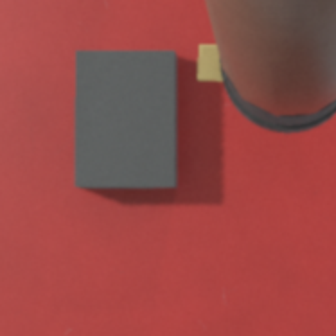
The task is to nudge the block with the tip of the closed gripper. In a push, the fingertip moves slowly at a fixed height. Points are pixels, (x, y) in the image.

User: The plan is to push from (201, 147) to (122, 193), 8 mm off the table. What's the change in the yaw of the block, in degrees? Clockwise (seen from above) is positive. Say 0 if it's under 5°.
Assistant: 38
